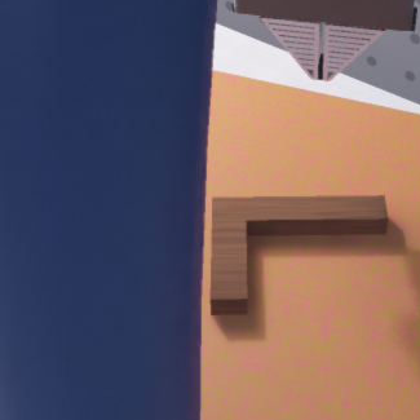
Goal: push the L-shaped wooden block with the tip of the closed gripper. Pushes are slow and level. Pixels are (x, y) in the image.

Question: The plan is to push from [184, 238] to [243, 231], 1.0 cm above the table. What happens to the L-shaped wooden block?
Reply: It slides along with almost no turn.
